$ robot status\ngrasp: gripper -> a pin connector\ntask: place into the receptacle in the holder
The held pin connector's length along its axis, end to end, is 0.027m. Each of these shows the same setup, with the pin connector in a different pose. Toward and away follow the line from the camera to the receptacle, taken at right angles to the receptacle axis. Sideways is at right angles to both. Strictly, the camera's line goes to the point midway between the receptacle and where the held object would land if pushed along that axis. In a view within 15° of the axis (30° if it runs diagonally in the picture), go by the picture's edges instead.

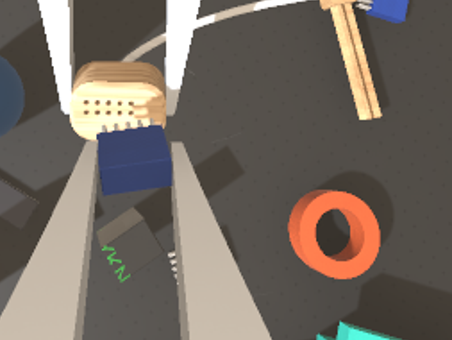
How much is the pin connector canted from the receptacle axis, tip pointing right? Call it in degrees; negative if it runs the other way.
-5

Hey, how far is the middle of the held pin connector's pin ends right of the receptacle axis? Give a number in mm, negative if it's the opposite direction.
+6.3

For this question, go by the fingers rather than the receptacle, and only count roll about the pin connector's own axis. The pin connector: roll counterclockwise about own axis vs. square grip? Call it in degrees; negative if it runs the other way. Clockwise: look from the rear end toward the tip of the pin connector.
+7

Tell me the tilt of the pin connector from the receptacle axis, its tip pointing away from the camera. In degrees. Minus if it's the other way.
+5

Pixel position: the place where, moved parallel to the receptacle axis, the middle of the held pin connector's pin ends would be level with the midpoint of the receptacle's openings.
(129, 108)

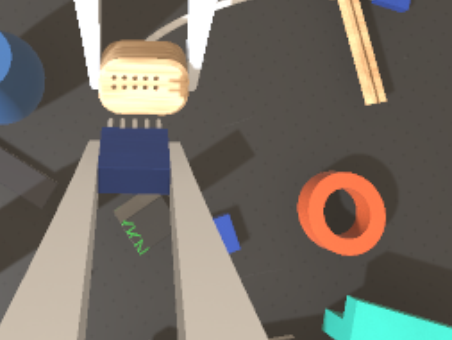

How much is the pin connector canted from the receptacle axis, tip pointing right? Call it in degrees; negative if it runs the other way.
0

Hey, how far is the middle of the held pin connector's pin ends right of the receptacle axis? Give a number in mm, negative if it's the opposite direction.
0.0

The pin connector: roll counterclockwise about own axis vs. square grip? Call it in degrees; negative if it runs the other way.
0

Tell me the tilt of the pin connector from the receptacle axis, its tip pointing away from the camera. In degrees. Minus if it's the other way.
0

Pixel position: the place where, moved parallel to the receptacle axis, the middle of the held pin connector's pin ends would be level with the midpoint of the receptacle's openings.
(135, 83)

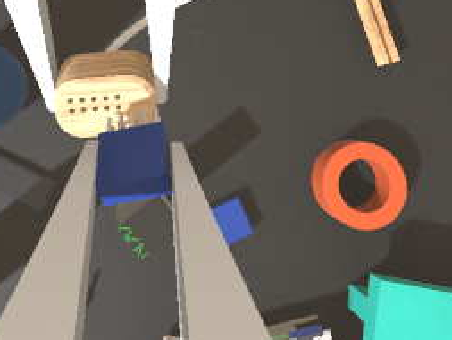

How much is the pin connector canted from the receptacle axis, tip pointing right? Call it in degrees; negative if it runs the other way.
-1

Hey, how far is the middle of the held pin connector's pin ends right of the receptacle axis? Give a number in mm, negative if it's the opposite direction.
+11.7

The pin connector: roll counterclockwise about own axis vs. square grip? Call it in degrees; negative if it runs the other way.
+15

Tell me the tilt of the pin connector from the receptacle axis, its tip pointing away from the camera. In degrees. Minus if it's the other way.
-7

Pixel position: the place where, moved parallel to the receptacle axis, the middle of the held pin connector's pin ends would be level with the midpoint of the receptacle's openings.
(134, 112)

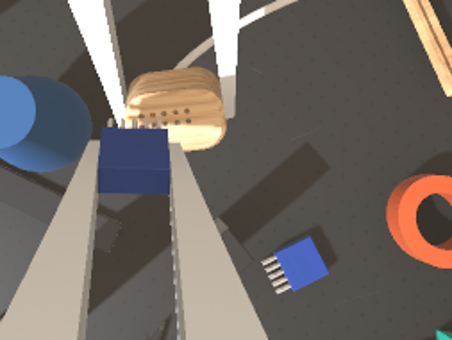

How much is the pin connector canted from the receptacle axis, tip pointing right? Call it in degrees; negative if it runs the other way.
-3

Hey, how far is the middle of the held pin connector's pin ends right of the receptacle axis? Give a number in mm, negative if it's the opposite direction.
-8.8

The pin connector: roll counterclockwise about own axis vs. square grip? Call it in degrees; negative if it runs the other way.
0

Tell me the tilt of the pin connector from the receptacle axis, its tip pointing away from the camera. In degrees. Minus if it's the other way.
-1

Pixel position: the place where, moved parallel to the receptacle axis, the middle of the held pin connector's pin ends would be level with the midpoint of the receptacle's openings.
(136, 114)

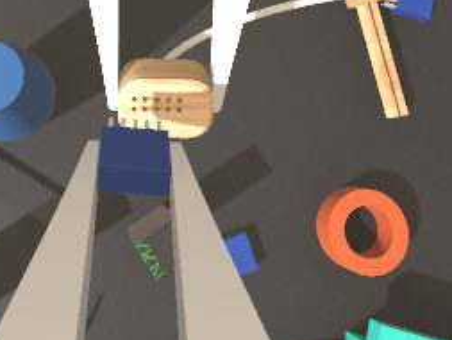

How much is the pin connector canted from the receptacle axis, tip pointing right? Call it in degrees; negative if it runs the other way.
0

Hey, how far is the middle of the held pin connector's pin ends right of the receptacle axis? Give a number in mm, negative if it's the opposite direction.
-6.8

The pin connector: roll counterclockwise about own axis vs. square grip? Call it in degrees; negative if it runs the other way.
-4

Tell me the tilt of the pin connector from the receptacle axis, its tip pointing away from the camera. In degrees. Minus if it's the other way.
0

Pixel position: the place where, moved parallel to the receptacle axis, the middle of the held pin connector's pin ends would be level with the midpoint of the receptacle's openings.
(135, 102)

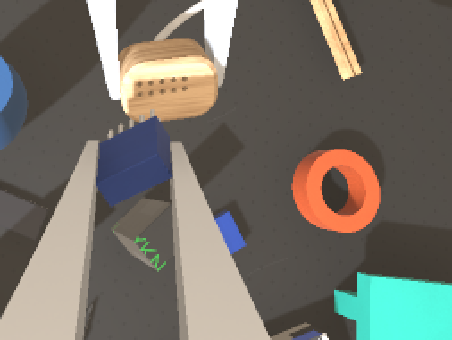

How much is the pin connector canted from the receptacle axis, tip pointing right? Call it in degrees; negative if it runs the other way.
+10

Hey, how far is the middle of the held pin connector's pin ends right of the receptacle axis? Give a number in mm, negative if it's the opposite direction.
-12.1

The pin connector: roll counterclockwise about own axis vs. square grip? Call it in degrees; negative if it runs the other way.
+31

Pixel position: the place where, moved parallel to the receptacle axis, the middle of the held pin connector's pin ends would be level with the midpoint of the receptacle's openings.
(129, 110)

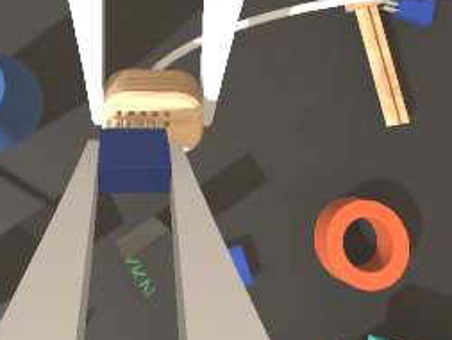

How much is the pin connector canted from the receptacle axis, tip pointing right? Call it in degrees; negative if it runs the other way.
-2

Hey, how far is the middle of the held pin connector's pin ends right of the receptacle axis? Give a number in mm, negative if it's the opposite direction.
-3.1

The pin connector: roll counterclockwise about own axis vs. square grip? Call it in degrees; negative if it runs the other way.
0

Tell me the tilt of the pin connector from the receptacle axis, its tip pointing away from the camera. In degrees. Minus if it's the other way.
+1

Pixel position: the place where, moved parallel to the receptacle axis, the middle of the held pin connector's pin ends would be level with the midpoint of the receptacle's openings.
(132, 122)
